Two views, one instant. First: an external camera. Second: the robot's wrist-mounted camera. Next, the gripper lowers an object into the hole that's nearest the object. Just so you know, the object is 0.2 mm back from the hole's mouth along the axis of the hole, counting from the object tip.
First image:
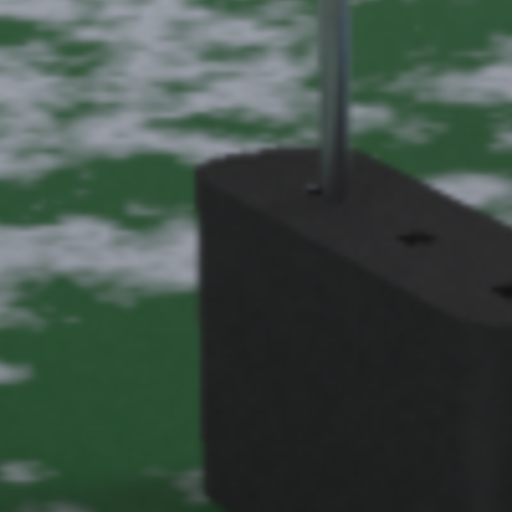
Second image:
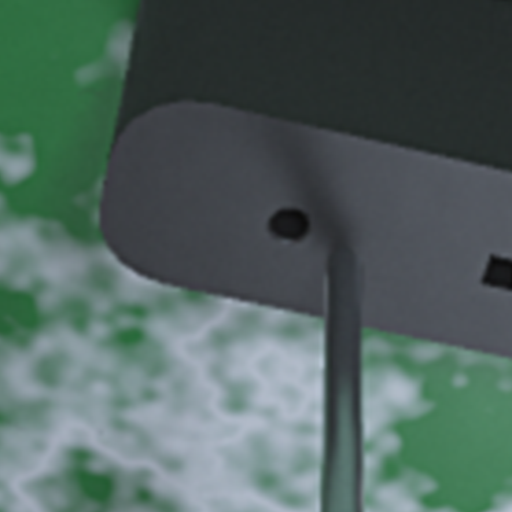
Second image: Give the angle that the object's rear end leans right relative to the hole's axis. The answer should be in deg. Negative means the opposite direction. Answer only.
0
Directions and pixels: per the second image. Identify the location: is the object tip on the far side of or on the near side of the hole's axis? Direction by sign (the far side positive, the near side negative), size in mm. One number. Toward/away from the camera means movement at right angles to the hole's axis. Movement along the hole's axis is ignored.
+3.7
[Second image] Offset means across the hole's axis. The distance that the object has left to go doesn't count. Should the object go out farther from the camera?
No
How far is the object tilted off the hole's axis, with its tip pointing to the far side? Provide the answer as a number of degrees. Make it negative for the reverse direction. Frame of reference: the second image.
+1
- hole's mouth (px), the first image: [323, 189]
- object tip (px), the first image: [335, 203]
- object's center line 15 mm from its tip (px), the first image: [334, 94]
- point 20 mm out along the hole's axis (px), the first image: [321, 46]
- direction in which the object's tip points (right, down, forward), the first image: [-0.01, 0.89, 0.45]
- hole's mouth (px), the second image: [289, 226]
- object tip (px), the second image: [343, 252]
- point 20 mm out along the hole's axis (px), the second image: [285, 330]
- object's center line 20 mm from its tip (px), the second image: [343, 355]
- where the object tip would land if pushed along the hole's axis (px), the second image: [343, 251]
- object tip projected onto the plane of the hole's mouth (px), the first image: [335, 204]
